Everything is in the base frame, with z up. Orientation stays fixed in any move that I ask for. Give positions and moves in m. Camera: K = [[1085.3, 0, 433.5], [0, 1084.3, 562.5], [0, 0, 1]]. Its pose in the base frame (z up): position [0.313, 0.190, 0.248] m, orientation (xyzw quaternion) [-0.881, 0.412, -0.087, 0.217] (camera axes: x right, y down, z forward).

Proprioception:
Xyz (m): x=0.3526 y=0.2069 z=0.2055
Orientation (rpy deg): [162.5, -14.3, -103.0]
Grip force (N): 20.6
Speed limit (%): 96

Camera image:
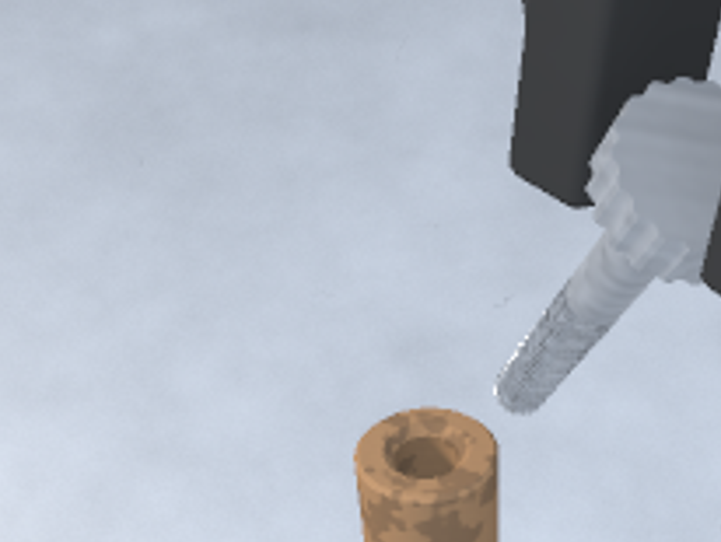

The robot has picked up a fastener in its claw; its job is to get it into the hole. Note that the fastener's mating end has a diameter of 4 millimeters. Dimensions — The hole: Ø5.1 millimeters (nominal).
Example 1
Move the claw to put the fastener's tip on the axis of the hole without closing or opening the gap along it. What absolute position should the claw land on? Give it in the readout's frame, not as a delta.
x=0.3458 y=0.2104 z=0.2063
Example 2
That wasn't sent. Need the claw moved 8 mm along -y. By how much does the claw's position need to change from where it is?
x=0.0000 y=-0.0080 z=0.0000
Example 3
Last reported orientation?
[162.5, -14.3, -103.0]
